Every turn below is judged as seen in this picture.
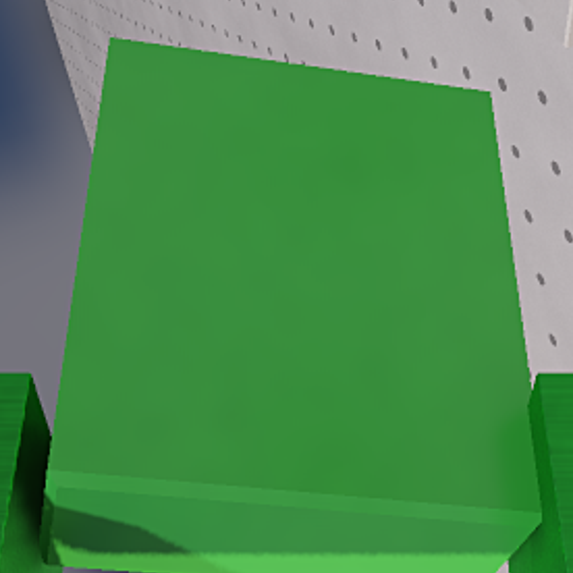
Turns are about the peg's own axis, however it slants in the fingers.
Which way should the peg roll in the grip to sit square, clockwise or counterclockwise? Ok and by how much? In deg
counterclockwise, 11.7 degrees

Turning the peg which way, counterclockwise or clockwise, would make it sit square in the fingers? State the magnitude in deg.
counterclockwise, 11.7 degrees
